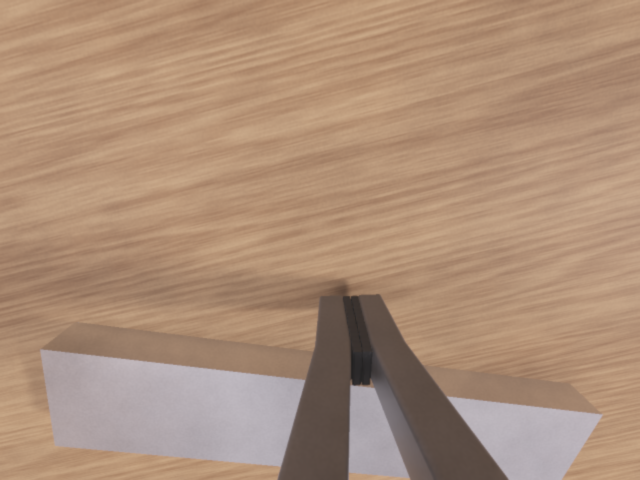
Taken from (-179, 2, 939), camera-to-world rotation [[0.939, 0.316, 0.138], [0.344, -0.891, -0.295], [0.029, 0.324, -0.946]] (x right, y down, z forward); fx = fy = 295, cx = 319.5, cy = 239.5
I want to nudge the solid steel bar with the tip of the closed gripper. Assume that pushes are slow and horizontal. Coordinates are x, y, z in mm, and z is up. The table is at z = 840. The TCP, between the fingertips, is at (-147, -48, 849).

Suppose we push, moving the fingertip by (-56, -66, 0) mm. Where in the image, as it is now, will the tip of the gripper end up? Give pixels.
(154, 407)

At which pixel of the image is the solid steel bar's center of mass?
(331, 412)

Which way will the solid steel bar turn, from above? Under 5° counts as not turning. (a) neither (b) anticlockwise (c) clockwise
b
